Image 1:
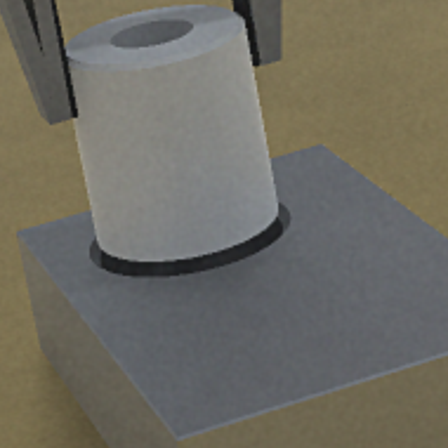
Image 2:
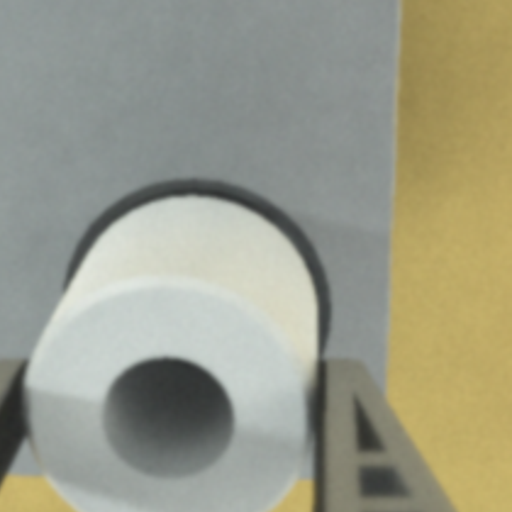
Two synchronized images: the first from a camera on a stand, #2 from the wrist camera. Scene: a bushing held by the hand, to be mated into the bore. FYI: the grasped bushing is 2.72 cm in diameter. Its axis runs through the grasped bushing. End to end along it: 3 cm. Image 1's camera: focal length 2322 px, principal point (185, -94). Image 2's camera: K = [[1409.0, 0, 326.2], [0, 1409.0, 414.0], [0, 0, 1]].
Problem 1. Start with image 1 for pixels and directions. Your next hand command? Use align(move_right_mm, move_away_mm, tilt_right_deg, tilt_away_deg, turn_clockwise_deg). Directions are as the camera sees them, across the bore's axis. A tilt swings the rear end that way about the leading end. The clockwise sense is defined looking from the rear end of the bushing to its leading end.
align(0.0, 0.0, 0, 0, 0)
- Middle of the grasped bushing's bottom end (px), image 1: (187, 223)
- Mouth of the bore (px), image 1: (189, 233)
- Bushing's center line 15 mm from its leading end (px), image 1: (169, 128)
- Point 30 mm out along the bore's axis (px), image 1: (153, 42)
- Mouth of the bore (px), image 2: (197, 310)
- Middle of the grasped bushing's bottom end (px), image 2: (195, 315)
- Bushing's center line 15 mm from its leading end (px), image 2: (183, 363)
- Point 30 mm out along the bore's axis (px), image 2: (170, 412)
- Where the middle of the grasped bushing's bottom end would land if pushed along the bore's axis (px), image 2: (197, 311)
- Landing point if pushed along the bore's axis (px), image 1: (189, 233)
